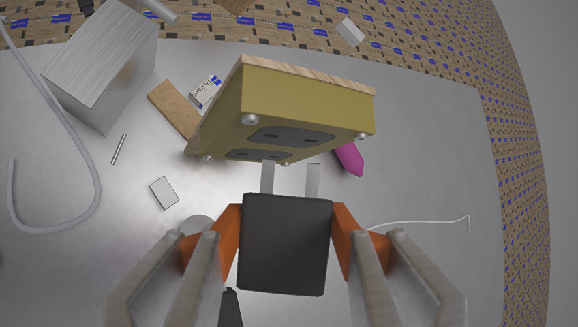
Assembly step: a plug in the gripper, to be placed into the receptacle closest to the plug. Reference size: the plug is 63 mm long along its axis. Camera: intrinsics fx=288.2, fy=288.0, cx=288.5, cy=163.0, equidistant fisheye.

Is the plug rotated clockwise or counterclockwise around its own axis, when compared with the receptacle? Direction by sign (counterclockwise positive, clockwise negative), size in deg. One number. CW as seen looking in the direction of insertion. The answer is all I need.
27.5
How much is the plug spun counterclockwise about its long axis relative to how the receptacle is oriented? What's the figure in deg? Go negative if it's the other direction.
27.5
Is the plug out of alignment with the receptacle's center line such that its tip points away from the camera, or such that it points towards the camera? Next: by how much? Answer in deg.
towards, 6.0°
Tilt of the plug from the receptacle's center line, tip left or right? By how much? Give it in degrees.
right, 5.7°
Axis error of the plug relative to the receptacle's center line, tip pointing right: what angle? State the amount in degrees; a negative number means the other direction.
5.7
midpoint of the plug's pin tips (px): (291, 161)
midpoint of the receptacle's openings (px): (291, 138)
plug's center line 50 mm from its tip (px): (282, 261)
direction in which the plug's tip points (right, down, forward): [0.09, -0.99, 0.08]
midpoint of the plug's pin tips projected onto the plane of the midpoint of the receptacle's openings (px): (291, 138)
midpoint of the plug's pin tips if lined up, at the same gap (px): (291, 161)
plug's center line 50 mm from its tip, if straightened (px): (292, 264)
